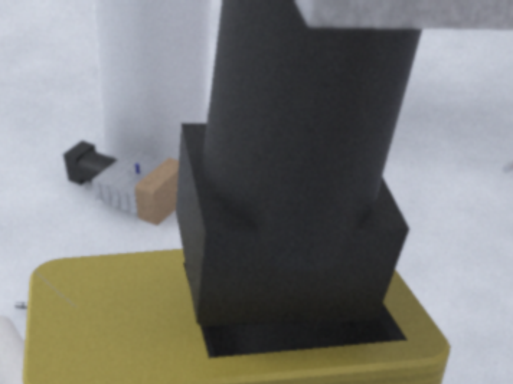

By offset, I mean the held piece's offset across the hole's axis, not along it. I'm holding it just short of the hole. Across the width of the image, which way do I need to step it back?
To the right.
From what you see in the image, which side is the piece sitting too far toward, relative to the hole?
The left
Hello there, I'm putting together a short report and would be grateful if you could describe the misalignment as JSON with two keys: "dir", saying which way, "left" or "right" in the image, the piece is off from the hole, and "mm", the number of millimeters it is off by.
{"dir": "left", "mm": 2}
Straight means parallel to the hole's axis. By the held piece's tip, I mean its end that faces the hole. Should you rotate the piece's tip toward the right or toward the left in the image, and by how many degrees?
Toward the right, 6°
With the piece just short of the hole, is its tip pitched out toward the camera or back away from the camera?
Back away from the camera
